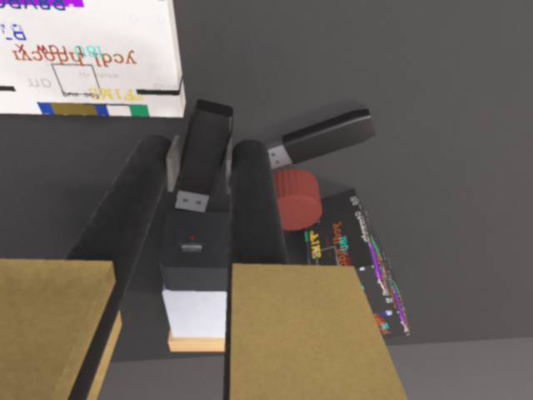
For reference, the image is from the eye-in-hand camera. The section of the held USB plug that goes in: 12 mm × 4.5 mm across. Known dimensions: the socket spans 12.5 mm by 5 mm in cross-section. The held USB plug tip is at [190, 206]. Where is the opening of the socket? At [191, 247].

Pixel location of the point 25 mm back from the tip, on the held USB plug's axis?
[201, 163]
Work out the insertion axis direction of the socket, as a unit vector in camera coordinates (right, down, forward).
[-0.10, 0.64, 0.76]
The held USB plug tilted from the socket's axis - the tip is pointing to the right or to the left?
left
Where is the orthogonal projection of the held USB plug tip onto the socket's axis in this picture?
[186, 196]
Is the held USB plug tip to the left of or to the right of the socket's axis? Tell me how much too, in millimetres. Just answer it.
1.2 mm right
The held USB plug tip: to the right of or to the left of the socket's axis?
right
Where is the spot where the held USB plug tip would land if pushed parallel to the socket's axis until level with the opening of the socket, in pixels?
[194, 256]
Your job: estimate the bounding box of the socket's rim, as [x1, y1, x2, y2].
[178, 242, 204, 251]
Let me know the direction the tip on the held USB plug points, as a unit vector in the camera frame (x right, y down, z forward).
[-0.30, 0.63, 0.72]
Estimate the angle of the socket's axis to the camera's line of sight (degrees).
33
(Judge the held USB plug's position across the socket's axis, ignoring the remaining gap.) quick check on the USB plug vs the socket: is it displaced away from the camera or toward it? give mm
toward the camera, 5.6 mm
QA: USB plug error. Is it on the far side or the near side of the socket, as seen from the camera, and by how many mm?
Near side, 5.6 mm
